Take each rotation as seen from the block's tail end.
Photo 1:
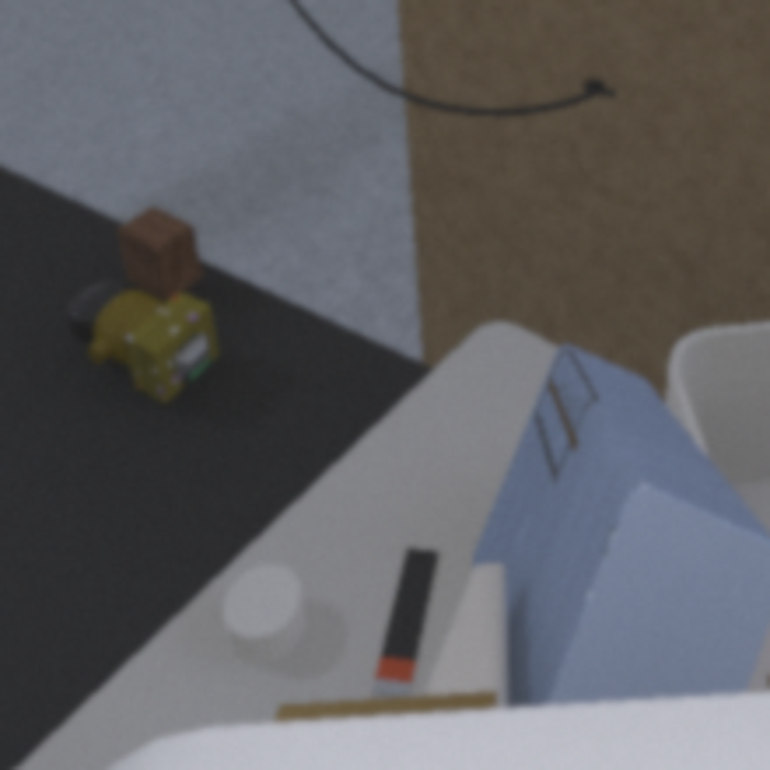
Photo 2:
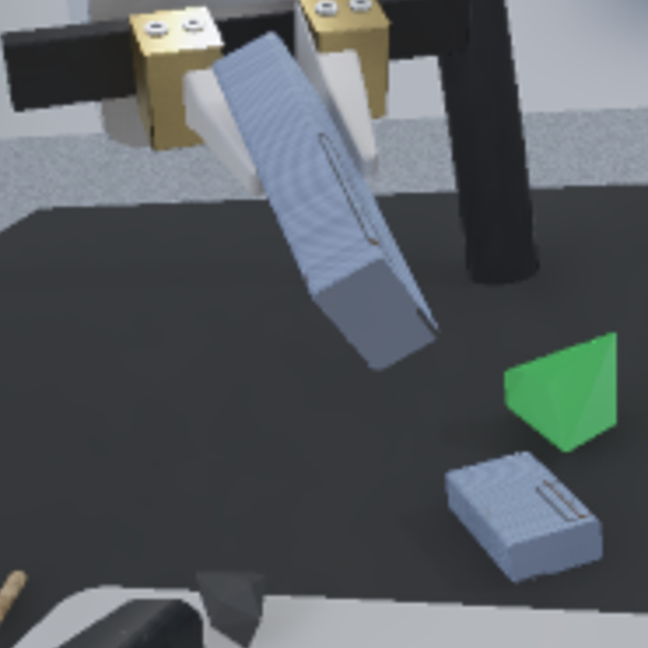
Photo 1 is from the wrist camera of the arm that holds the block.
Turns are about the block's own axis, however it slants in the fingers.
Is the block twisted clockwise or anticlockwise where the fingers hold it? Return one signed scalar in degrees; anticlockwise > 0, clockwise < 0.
-27

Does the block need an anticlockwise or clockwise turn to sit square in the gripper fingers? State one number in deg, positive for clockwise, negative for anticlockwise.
-27
